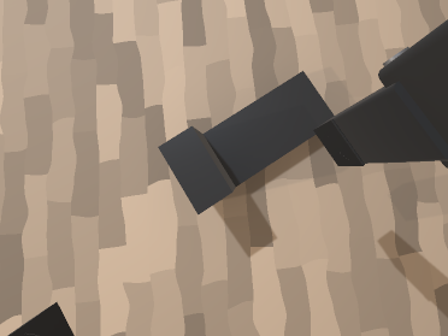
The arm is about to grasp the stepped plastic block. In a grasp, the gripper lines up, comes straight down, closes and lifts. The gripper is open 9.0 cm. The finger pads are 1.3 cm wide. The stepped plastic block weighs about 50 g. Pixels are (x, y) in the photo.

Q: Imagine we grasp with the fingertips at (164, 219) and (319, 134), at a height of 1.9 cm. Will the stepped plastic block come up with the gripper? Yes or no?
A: Yes
